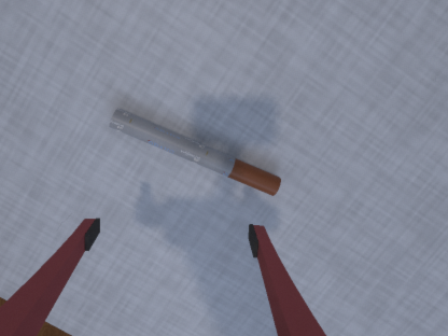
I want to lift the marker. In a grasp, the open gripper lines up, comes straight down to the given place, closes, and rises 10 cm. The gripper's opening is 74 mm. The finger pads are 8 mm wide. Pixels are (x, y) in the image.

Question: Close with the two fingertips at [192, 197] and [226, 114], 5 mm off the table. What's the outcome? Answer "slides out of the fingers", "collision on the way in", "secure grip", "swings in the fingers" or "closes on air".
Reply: secure grip
